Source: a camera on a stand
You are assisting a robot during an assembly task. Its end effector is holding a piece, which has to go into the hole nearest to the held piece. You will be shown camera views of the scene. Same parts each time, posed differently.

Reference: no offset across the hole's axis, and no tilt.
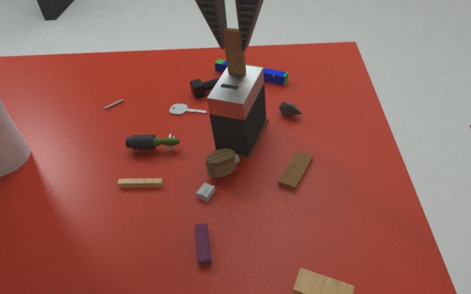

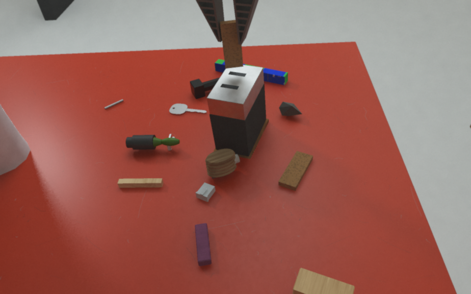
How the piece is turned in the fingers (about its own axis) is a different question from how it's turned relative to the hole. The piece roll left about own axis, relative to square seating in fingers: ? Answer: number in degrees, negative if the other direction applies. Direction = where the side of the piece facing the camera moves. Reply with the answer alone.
-25.7

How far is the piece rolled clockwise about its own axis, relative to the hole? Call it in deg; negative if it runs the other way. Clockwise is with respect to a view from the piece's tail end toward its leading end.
-25.7

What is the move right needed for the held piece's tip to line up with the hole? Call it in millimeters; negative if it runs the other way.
3
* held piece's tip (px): [234, 66]
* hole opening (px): [237, 74]
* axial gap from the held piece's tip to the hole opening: 13 mm
